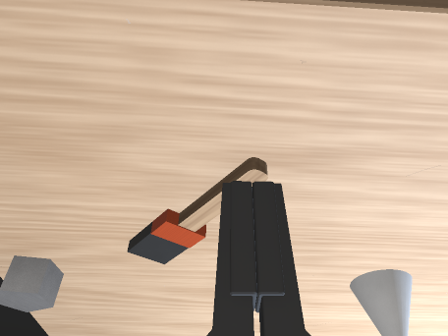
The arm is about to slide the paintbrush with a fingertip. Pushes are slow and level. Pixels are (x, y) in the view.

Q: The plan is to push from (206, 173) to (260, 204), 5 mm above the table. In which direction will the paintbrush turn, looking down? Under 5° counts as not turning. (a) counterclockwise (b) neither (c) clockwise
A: c
